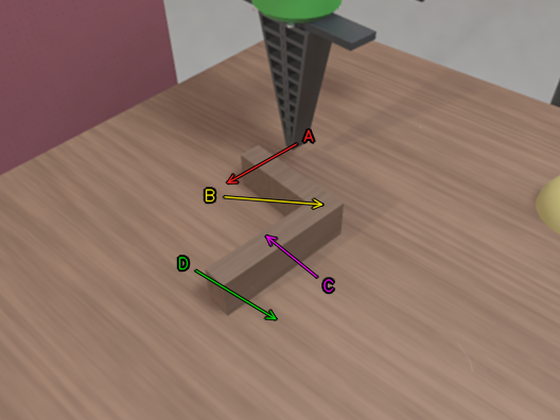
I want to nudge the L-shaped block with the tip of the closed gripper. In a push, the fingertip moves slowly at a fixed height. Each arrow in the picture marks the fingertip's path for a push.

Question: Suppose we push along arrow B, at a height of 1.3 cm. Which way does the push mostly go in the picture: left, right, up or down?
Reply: right

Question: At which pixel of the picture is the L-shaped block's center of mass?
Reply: (280, 222)

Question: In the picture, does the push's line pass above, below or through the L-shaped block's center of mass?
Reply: Above it

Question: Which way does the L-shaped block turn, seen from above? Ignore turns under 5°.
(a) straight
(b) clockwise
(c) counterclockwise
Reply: b
